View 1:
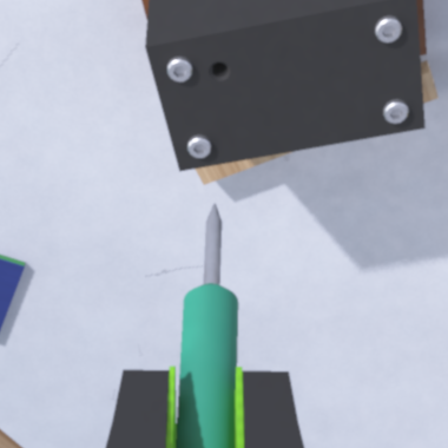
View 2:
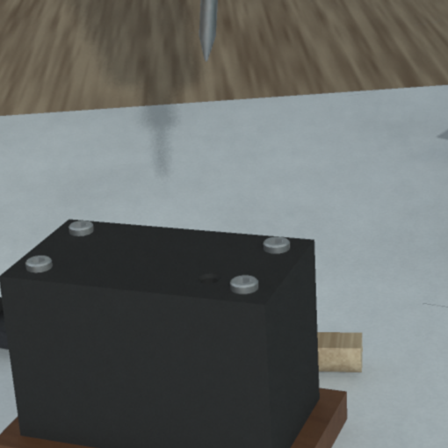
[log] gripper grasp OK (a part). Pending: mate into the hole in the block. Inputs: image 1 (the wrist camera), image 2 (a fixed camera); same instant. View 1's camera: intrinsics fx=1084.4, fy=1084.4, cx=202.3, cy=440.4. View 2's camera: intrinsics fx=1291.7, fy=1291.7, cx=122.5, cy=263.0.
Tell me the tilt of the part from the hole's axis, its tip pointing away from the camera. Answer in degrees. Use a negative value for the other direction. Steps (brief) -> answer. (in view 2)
If it were straight, the part would be seen about 76° from end-on
It's seen about 83° from end-on
Its rear end leans 83 - 76 = 7° further from the camera, so its tip points nearer to the camera
=> -7

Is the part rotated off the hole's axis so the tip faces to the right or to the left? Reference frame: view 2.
Left

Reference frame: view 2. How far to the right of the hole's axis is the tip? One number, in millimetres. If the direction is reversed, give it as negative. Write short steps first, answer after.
Tip at [206, 61], hole at [209, 278]
Gap along the axis ≈ 38.4 mm
Pushed straight in, it lands at [219, 275]
Its miss has a component of 10.6 px to the right
Scale that way ≈ 5.73 px/mm
Offset = 10.6 / 5.73 = 1.8 mm
=> 1.8

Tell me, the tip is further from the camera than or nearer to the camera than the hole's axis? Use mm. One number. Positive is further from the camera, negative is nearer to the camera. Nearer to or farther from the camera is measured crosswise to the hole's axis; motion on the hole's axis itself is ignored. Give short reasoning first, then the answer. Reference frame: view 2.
View 2: tip at [206, 61], hole at [209, 278]
View 1: tip at [214, 204], hole at [219, 71]
Let g be the gap along the axis, d the offset away from view 2's camera, and s the offset to the right in view 2
s ≈ 1.9 mm
In view 2 it looks 35.5 mm out along the axis: 0.91 g + 0.41 d = 35.5
In view 1 it looks -0.9 mm across the axis (right is positive): 0.55 d - 0.84 s = -0.9
Solving: g = 38.4 mm, d = 1.3 mm
=> 1.3

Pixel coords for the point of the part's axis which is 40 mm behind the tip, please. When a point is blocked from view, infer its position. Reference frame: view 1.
[207, 401]

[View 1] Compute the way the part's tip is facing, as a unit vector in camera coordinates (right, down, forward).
[0.03, -0.86, 0.51]

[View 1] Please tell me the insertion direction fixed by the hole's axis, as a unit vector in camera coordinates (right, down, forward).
[0.01, -0.76, 0.65]

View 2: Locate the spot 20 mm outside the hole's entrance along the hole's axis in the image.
[202, 170]

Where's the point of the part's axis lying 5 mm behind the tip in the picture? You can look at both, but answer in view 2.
[207, 30]

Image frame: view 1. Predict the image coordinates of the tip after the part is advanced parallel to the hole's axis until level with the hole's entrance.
[214, 80]

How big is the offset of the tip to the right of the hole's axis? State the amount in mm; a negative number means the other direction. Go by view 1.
-0.9

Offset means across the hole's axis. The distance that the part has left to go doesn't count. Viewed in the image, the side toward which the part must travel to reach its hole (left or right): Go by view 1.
Right

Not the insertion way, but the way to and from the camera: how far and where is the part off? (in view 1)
2.0 mm too far from the camera
